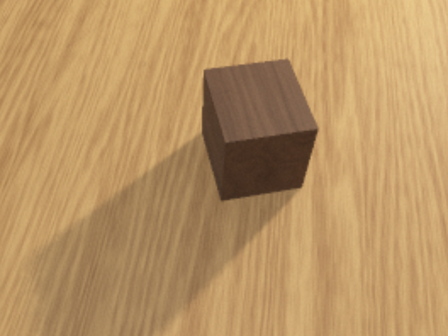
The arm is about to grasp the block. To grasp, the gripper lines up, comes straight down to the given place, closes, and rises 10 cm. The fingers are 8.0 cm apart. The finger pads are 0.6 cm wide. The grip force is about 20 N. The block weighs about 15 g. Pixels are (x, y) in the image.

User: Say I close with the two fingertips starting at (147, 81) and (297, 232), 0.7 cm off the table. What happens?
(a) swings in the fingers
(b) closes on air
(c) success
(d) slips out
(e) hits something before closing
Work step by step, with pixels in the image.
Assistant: Way in: clear.
The fingers overlap it by 2.3 cm from their tips.
They meet a corner or a slope.
That's too steep for friction to hold.
Answer: d
